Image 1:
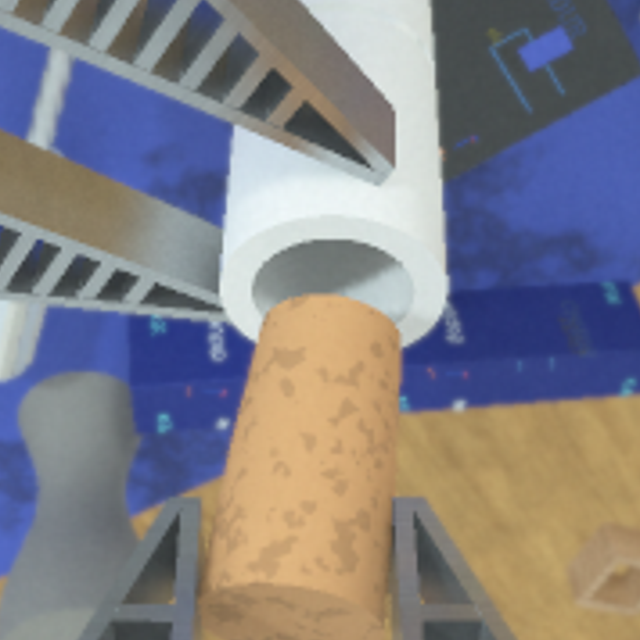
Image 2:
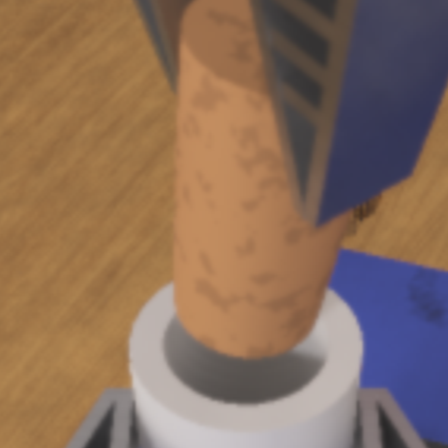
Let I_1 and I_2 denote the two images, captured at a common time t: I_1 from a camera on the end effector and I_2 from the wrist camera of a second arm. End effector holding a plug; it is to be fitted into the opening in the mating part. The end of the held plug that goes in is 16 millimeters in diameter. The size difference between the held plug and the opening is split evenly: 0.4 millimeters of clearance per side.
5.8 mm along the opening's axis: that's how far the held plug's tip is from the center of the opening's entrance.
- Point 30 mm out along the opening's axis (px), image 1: (328, 546)
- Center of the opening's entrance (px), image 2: (246, 341)
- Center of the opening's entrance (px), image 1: (333, 293)
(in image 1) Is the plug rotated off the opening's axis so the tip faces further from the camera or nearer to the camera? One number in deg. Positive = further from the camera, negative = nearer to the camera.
-3.4
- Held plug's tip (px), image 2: (246, 301)
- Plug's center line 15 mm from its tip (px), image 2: (264, 186)
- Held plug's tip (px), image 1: (331, 337)
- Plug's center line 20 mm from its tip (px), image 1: (305, 512)
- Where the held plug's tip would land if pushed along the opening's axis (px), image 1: (332, 293)
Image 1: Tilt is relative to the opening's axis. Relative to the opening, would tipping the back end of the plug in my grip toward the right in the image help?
Yes
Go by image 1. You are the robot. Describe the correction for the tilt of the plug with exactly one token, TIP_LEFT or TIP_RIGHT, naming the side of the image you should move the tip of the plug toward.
TIP_LEFT
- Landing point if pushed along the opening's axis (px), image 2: (246, 342)
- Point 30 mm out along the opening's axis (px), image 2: (246, 93)
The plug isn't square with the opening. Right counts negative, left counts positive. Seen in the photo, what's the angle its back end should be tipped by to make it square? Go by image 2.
6.0°
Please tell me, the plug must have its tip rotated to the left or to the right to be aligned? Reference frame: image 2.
To the right.
